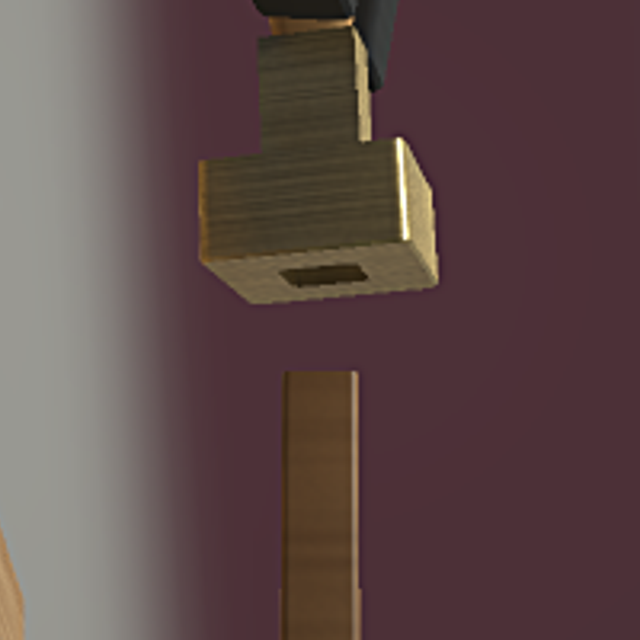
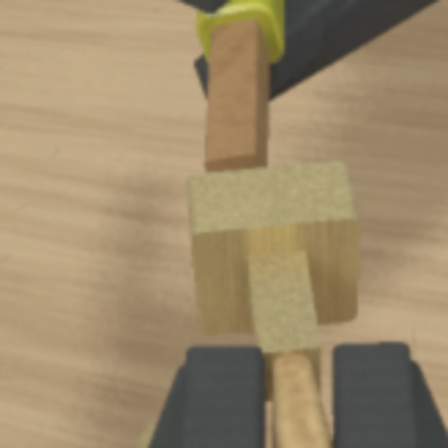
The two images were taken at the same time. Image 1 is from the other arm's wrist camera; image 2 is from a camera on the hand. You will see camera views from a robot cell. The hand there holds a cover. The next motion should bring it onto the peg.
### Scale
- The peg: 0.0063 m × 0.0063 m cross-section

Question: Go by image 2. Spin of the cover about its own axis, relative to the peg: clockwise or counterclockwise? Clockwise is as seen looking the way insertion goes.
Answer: Clockwise

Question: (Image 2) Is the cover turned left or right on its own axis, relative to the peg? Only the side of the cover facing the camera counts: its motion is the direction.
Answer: Right

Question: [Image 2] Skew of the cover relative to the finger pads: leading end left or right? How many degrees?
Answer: 5.9 degrees left
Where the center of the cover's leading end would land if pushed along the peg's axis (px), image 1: (324, 368)
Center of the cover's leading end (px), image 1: (324, 275)
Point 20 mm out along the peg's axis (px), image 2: (233, 311)
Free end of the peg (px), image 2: (236, 176)
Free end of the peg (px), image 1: (319, 381)

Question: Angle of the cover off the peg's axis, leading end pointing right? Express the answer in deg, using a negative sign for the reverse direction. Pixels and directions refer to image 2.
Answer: -5.9

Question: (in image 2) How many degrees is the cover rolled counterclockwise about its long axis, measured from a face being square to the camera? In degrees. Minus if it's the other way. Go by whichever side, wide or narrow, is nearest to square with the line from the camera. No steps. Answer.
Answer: -3.8
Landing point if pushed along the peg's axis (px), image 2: (268, 168)

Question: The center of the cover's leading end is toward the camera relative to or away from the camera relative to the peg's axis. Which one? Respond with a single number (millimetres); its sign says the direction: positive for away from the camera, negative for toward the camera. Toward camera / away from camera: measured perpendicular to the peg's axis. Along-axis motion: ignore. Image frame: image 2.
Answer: -1.3

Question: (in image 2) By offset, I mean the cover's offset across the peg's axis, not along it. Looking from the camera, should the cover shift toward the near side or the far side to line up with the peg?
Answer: Far side
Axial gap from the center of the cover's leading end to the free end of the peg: 8.1 mm
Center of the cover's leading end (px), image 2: (268, 220)

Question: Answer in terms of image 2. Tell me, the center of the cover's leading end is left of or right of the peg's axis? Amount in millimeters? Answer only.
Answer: 3.7 mm right

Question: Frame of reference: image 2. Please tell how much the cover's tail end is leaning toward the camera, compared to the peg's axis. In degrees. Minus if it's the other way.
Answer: -1.5
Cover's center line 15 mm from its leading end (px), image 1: (315, 107)
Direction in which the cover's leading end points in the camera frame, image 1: [0.05, 0.97, -0.25]

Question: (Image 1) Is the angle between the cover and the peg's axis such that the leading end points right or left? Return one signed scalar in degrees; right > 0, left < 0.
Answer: +2.9
